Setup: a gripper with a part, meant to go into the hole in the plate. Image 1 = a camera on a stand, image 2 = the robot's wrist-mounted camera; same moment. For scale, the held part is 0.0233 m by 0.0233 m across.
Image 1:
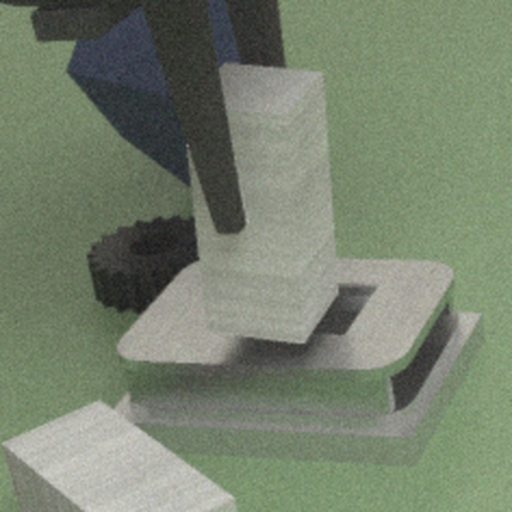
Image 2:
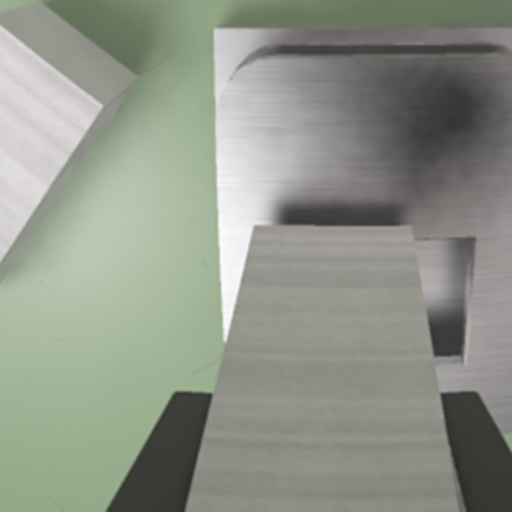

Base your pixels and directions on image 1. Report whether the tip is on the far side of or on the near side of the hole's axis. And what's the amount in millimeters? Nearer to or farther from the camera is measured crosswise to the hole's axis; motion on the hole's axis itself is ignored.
near side, 6.9 mm

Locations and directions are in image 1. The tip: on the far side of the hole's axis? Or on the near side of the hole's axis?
near side

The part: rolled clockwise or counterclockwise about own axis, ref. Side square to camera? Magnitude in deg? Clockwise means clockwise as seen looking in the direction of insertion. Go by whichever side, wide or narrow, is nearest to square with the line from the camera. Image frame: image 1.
clockwise, 23.9 deg

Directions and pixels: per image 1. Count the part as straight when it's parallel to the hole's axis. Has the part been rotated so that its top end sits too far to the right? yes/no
yes

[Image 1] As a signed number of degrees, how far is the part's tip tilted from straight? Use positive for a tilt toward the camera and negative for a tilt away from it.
-3.7°

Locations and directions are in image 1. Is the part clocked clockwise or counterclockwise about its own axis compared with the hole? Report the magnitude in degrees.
0.0 deg
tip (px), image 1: (273, 312)
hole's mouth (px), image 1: (313, 307)
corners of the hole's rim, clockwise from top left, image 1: (285, 282), (377, 284), (343, 333), (247, 330)
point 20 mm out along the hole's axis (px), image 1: (300, 231)
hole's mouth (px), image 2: (395, 308)
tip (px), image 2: (332, 291)
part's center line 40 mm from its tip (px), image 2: (326, 477)
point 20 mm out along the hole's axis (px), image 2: (407, 374)
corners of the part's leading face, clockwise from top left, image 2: (253, 224), (411, 225), (405, 350), (259, 348)
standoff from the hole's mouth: 4.1 mm
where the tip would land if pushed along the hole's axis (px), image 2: (332, 280)
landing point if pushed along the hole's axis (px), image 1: (276, 327)

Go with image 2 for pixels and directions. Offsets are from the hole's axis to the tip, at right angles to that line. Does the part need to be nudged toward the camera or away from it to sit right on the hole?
Away from it
